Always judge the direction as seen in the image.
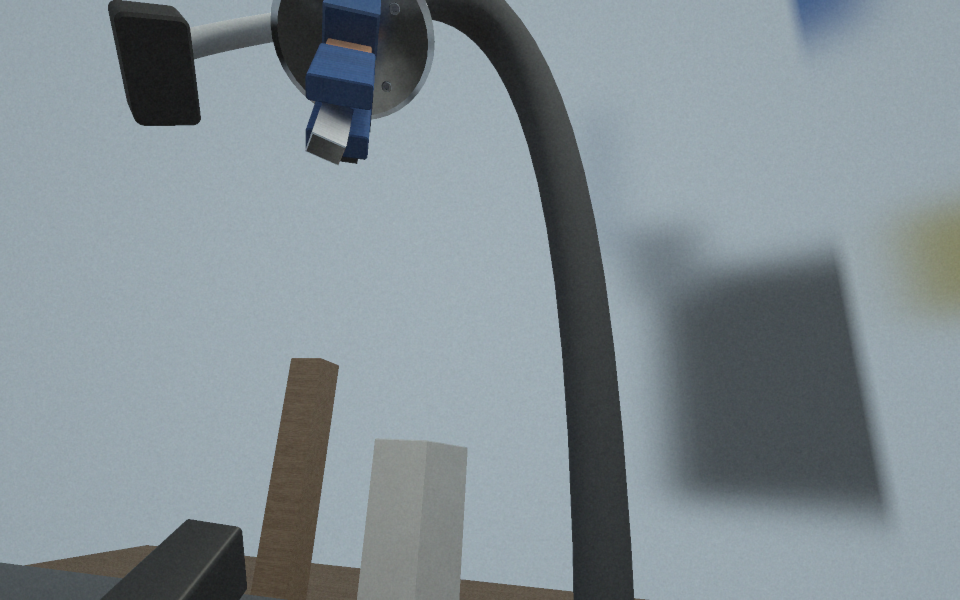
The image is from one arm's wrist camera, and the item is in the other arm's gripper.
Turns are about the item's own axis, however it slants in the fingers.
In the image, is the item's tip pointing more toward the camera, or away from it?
Toward
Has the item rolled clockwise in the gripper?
Yes
